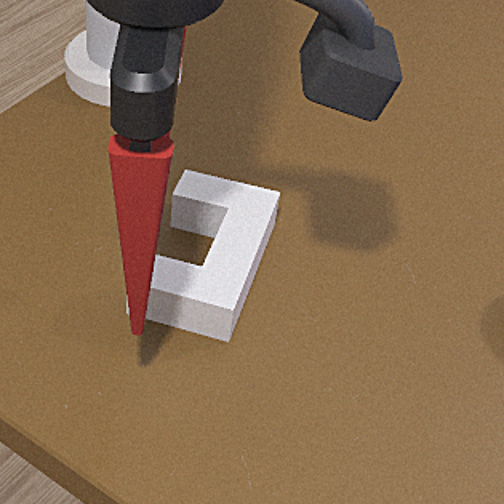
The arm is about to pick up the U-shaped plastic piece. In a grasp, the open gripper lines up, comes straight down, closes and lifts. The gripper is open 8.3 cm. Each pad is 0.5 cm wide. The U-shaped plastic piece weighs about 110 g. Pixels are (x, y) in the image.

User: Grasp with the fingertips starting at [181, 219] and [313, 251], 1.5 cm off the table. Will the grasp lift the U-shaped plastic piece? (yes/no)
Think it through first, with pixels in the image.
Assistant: Way in: clear.
The fingers overlap it by 1.2 cm from their tips.
Width at the pads: 2.5 cm
Once gripped, the pads press on it head-on.
Weight: about 110 g
Center of mass: [214, 253], 2.4 cm horizontally from the middle of where it's gripped
The pads can hold that.
Answer: yes
